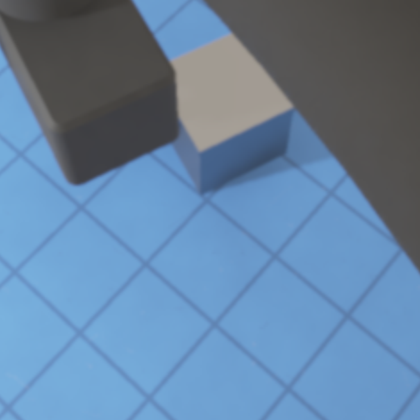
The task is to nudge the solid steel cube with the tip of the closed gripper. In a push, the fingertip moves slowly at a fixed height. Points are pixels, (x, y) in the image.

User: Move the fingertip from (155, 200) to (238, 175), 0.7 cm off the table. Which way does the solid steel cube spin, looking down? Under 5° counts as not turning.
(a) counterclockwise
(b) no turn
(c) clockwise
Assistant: a
